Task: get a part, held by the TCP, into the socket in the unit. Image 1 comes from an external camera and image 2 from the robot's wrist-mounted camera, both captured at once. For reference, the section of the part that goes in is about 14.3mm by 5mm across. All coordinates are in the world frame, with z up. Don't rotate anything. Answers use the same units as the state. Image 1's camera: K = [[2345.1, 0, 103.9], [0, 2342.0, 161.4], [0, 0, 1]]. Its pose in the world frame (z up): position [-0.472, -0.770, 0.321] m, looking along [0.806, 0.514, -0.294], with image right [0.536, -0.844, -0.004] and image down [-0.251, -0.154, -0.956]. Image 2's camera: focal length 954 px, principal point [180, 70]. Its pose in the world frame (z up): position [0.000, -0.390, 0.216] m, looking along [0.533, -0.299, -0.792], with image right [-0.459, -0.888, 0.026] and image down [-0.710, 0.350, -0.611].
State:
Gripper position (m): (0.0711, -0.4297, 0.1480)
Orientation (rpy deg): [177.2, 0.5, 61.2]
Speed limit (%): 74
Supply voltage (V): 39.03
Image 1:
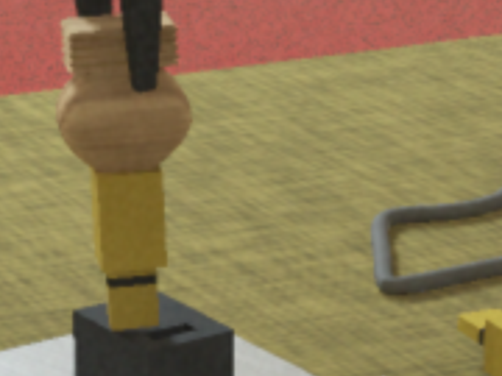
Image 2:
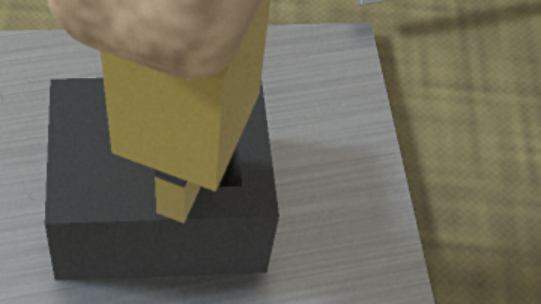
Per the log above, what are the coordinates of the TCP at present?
(0.0711, -0.4297, 0.1480)

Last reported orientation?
[177.2, 0.5, 61.2]

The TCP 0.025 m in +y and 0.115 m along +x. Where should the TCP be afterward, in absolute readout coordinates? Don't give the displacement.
(0.1861, -0.4047, 0.1480)
